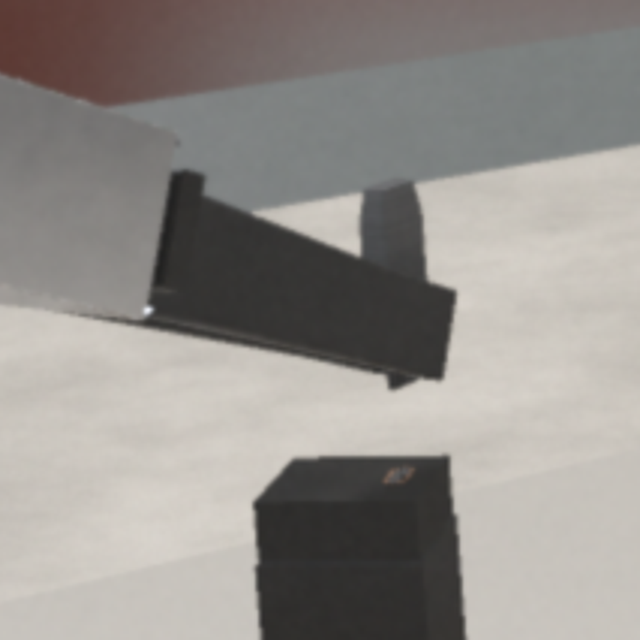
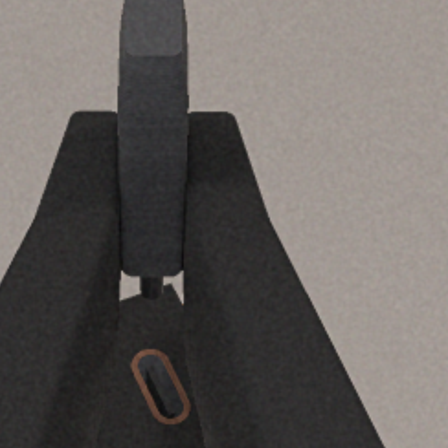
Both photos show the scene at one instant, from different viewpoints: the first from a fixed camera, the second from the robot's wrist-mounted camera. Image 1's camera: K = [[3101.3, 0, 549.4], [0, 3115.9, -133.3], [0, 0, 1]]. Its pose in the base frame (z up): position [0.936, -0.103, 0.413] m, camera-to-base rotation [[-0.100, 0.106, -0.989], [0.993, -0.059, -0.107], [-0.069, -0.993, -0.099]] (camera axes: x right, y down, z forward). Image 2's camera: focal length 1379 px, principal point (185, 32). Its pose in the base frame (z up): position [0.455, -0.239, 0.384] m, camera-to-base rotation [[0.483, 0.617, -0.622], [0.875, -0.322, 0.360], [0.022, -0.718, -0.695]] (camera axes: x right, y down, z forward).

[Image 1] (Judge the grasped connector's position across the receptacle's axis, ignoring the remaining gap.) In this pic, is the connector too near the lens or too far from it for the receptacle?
Too far

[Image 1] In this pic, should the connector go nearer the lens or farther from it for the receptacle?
Nearer

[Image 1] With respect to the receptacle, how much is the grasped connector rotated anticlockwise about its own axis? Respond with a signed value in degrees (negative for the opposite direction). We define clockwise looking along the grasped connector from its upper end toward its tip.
-23

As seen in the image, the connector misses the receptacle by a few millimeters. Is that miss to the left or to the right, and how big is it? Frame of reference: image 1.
To the right, 2.1 mm

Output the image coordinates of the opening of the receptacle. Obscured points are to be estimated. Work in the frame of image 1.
(399, 475)

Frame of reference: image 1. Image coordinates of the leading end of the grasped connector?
(403, 385)

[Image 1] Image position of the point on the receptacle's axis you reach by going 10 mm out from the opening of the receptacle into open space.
(395, 422)

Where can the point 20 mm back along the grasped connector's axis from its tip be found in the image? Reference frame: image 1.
(395, 279)

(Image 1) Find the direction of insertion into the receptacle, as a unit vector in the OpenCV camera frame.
[0.07, 0.99, 0.10]

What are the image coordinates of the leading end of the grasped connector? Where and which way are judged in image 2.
(151, 269)

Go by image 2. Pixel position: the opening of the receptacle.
(160, 386)

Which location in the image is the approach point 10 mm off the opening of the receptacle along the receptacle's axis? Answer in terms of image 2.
(161, 336)

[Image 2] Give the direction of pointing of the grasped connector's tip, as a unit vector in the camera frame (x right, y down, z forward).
[-0.02, 0.72, 0.70]

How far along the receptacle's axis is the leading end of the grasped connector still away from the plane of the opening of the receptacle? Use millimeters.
15.8 mm

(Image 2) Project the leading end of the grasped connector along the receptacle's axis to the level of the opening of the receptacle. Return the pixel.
(151, 349)

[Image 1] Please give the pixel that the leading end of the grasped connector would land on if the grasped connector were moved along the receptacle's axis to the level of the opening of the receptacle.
(409, 467)

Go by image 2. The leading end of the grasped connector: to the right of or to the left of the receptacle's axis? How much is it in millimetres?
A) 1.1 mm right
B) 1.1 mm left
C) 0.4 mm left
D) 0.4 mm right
B

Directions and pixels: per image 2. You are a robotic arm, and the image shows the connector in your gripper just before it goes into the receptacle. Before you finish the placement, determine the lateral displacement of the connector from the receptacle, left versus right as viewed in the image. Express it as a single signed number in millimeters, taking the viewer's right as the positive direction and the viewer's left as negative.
-1.1 mm
